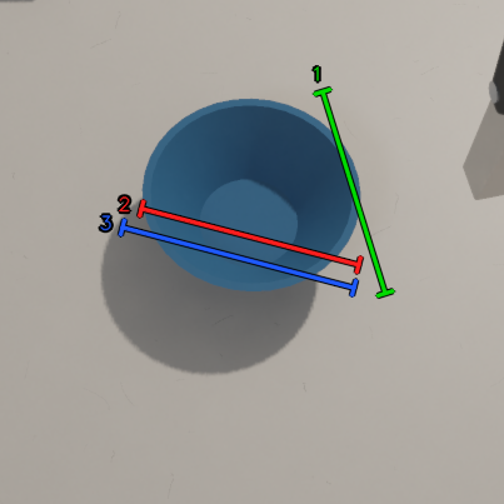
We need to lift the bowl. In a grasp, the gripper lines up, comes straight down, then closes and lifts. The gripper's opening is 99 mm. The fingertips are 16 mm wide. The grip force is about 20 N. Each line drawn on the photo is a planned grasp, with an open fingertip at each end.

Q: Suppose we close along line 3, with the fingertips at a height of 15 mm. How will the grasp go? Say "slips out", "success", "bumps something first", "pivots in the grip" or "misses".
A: success
